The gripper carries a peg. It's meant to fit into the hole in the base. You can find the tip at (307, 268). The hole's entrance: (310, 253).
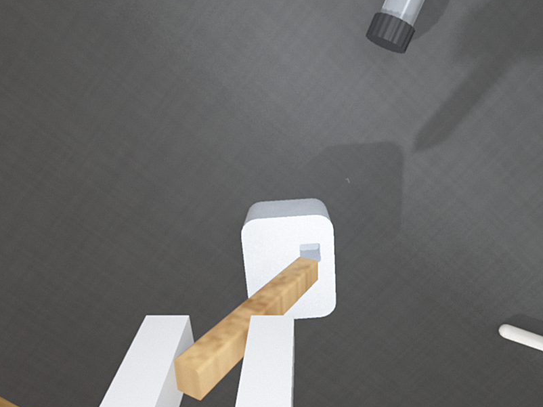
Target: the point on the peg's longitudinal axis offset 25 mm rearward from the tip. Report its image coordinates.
(275, 298)
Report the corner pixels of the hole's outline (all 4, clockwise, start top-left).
(298, 244), (320, 242), (321, 262), (300, 263)
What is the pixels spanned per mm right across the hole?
2.2
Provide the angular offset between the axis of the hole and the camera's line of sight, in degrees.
24
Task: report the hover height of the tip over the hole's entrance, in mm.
17
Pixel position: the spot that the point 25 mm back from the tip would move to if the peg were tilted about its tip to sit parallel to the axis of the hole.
(311, 301)
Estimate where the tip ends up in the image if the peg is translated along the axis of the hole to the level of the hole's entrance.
(305, 251)
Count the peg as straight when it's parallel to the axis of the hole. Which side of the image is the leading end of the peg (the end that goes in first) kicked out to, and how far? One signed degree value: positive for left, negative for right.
-30°
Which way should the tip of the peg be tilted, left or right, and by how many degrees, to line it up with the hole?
Left, 30 degrees
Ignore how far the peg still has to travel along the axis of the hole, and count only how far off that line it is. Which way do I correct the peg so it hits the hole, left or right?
right
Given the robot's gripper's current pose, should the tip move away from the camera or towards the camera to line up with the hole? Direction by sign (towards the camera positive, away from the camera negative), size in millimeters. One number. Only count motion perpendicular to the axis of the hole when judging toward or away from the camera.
-1
